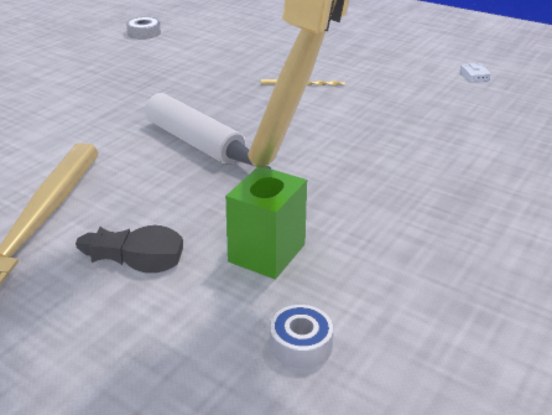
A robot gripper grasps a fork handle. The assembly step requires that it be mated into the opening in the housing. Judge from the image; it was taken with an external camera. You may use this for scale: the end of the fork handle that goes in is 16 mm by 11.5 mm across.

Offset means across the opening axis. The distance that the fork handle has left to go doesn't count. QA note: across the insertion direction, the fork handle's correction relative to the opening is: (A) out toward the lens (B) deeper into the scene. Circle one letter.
A
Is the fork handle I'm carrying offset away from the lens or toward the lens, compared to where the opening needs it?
It's offset away from the lens.
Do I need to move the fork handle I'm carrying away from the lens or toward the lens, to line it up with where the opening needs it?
I need to move it toward the lens.
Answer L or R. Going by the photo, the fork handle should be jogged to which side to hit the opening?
R
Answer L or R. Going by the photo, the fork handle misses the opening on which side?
L
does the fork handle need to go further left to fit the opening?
no
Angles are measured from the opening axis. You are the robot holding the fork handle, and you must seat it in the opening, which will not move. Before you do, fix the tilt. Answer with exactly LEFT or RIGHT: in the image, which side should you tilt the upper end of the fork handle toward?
LEFT
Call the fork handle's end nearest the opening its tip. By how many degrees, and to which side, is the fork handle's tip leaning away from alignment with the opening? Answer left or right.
18 degrees, left
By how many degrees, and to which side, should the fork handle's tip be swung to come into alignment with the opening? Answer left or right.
18 degrees, right
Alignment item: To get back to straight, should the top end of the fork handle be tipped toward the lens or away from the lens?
The top end should be tipped 9° away from the lens.
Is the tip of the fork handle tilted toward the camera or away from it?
away
